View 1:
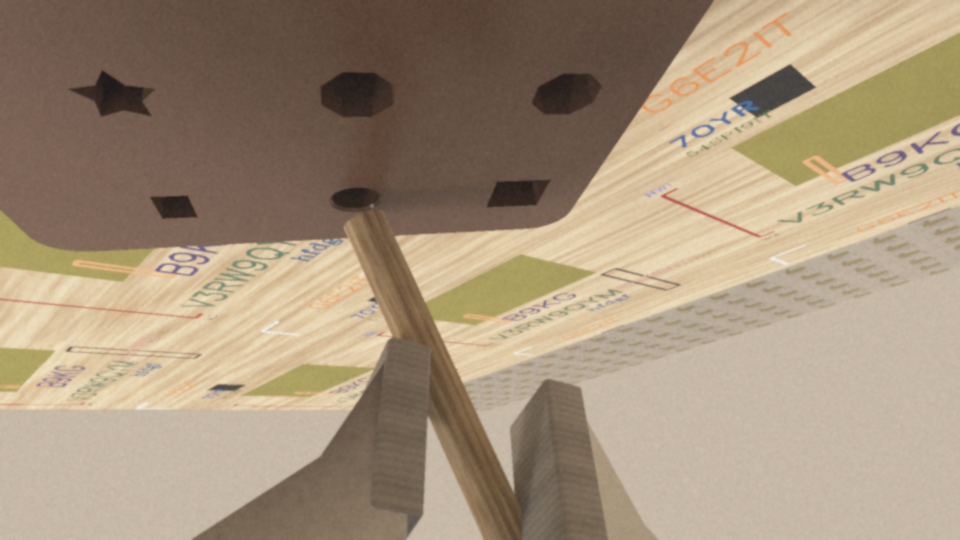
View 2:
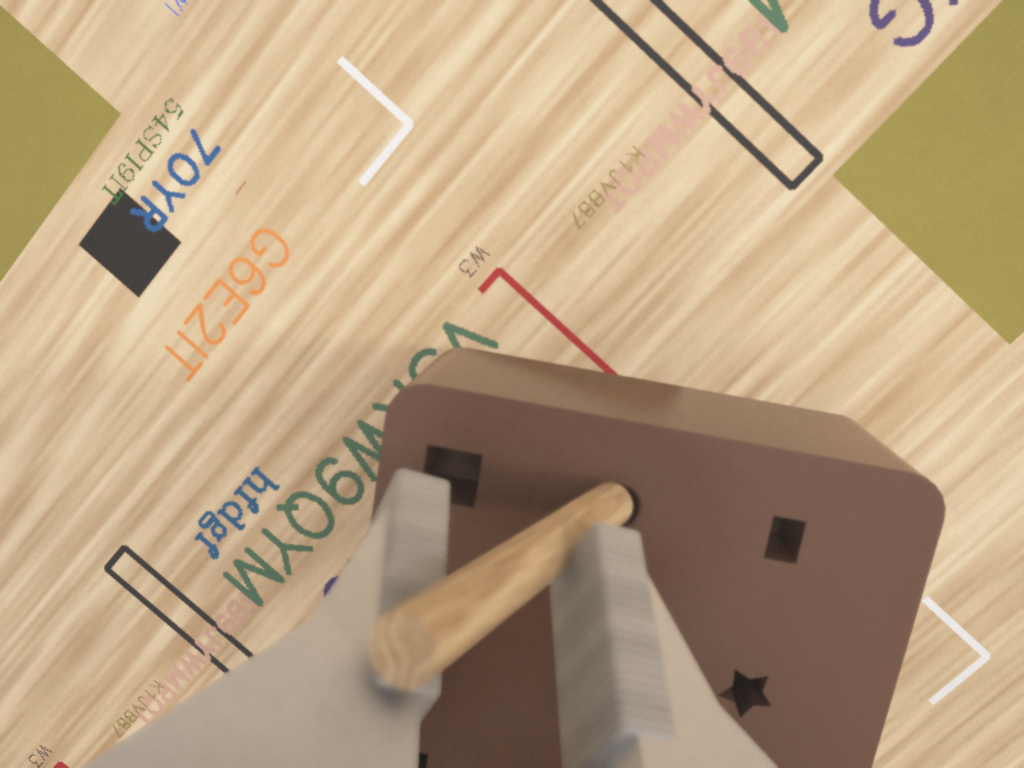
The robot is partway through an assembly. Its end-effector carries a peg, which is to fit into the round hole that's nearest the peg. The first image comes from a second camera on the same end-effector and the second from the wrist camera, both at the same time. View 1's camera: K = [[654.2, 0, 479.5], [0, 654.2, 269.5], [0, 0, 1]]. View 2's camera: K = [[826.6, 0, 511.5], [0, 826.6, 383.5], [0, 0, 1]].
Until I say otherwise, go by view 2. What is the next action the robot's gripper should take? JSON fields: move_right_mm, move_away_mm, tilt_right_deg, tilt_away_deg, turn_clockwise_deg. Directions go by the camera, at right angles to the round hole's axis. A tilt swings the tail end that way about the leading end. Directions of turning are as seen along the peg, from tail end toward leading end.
{"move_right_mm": 0.7, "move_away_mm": 1.8, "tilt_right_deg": 17, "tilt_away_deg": 8, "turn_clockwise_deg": 0}
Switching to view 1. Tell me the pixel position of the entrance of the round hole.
(355, 200)
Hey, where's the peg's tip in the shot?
(363, 220)
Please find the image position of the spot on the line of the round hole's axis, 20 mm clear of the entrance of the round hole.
(365, 312)
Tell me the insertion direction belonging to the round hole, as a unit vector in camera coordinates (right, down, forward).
[-0.14, -0.93, 0.35]
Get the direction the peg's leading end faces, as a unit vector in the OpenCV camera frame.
[-0.43, -0.88, 0.20]
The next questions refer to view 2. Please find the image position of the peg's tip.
(611, 504)
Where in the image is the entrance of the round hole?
(615, 507)
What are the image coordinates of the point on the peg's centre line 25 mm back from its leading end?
(558, 540)
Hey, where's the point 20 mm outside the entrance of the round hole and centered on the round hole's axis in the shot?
(618, 555)
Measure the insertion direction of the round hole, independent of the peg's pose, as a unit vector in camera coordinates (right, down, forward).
[0.10, -0.20, 0.98]
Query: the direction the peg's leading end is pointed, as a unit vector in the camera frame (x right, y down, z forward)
[0.40, -0.07, 0.92]
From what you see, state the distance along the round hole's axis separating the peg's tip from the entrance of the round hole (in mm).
3.0 mm
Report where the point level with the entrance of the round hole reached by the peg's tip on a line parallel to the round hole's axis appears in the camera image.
(610, 498)
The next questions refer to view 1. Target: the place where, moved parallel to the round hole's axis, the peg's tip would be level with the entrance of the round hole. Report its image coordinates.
(362, 204)
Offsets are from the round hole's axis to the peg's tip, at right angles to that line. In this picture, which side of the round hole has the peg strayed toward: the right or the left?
It has strayed toward the right.
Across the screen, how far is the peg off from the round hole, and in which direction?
1.0 mm to the right
